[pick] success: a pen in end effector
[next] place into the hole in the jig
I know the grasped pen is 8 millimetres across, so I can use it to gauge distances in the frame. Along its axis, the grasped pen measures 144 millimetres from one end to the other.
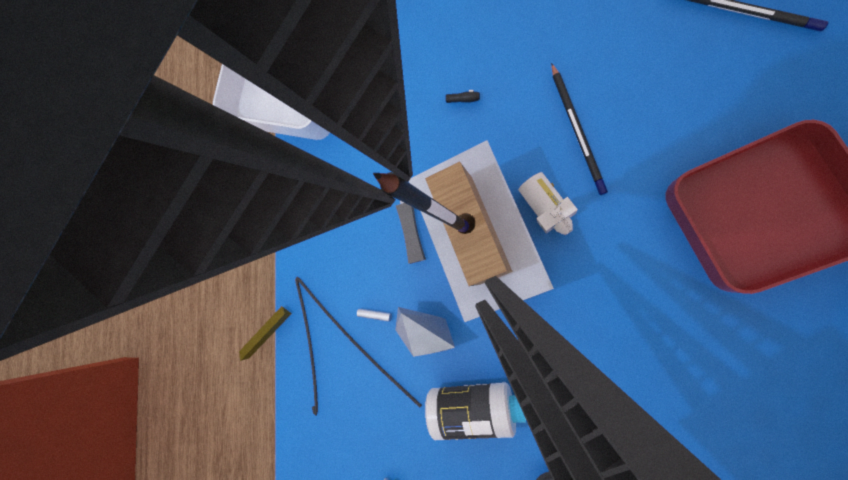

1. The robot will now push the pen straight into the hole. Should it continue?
Yes. It's lined up and straight, so slide it straight in.

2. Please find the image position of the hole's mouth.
(465, 223)

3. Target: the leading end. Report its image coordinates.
(463, 226)

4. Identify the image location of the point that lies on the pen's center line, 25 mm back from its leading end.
(455, 221)

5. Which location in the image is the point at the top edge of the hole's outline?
(465, 213)

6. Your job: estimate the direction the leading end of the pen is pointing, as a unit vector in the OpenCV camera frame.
[0.31, 0.08, 0.95]

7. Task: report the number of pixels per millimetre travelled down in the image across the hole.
1.5

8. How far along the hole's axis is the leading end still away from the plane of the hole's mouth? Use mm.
Hard to tell when looking along the axis: probably 0 to 14 mm. A look from the side would settle it.

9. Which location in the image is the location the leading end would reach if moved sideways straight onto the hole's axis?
(465, 223)

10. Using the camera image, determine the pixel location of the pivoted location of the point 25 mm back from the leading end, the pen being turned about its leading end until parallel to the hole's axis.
(455, 221)

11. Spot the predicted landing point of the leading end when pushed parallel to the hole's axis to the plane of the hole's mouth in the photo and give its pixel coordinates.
(463, 226)

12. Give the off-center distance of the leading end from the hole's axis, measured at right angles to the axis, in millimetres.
2.4
